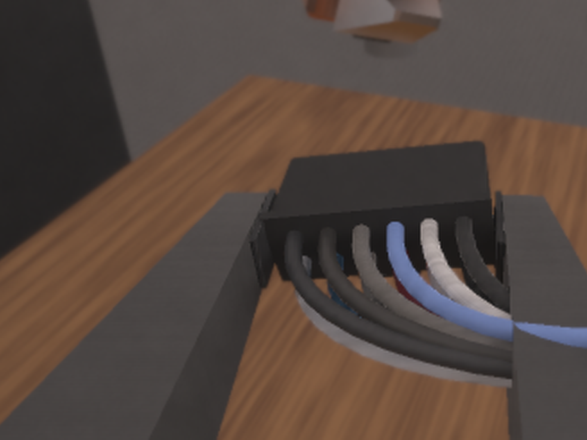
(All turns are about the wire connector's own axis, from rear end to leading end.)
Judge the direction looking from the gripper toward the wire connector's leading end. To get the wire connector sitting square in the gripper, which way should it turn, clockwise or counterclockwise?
clockwise
